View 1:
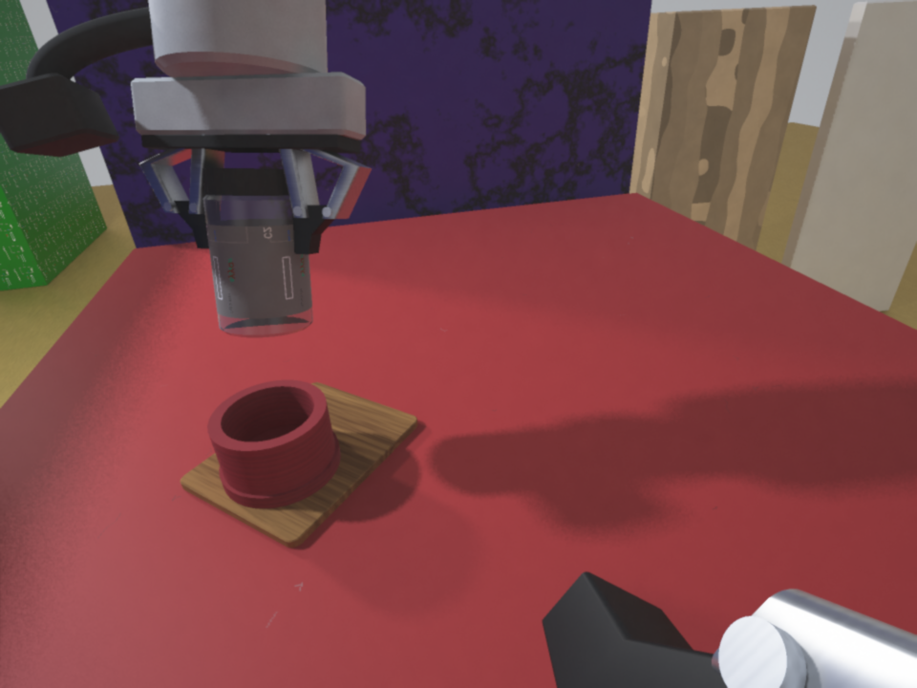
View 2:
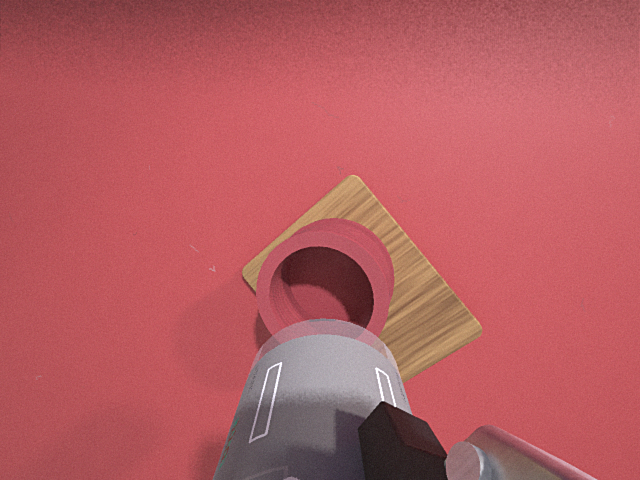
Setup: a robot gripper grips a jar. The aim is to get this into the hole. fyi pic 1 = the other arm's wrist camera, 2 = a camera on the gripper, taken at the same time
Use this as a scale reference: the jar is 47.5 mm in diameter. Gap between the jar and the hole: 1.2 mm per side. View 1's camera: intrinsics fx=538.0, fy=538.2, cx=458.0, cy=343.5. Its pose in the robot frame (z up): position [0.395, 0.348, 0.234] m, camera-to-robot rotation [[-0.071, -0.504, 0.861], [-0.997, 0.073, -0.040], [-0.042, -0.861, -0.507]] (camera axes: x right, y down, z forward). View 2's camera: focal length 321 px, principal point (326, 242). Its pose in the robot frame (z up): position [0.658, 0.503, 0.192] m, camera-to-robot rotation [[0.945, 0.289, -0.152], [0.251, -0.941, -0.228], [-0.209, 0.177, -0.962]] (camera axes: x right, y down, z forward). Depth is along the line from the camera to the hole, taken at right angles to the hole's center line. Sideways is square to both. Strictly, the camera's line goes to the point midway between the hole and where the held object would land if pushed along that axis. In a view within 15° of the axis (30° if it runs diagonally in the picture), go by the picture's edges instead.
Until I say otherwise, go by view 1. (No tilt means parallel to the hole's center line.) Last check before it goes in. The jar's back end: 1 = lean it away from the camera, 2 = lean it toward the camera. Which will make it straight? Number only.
2
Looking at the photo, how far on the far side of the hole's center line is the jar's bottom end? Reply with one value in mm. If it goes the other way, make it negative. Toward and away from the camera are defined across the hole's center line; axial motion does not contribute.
11.3
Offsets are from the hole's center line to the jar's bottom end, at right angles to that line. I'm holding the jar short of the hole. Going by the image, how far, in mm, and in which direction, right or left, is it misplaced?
11.0 mm, right
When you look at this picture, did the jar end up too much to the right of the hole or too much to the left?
right
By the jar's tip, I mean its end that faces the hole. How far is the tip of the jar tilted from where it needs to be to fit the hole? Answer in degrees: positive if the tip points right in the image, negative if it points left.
-8°
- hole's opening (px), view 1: (268, 412)
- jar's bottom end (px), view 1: (267, 326)
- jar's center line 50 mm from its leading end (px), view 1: (258, 230)
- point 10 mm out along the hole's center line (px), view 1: (264, 397)
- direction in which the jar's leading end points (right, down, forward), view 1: [-0.01, 0.96, 0.29]
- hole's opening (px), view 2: (319, 299)
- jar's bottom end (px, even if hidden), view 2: (324, 379)
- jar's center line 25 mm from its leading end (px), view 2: (323, 451)
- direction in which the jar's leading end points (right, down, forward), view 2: [0.01, -0.30, 0.95]
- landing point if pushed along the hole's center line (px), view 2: (345, 321)
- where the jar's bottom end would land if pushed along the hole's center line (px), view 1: (285, 395)
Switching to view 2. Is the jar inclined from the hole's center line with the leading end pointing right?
no
